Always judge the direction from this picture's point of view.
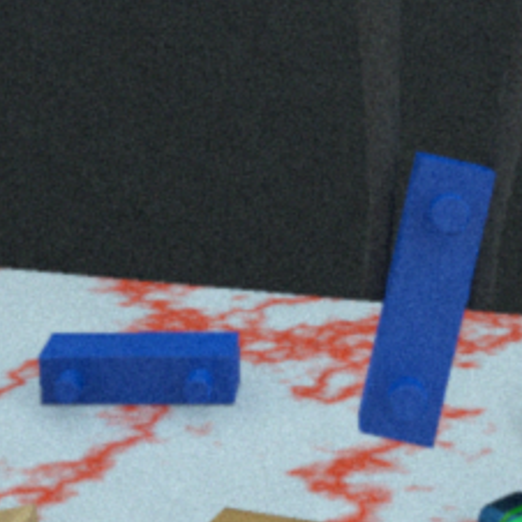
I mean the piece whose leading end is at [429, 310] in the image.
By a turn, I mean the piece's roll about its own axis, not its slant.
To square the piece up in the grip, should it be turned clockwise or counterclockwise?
Counterclockwise
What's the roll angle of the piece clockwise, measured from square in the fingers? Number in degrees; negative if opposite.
7
